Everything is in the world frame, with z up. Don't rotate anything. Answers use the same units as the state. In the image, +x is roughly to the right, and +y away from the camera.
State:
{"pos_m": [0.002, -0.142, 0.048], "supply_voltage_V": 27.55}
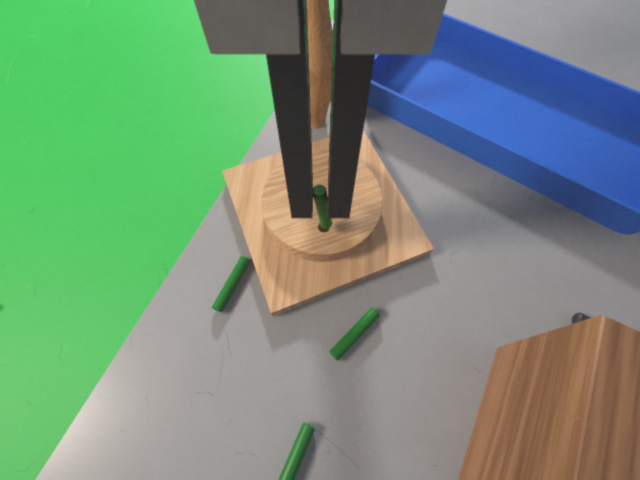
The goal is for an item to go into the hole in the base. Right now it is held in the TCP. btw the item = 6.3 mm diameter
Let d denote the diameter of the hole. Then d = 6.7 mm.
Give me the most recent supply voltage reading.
27.55 V
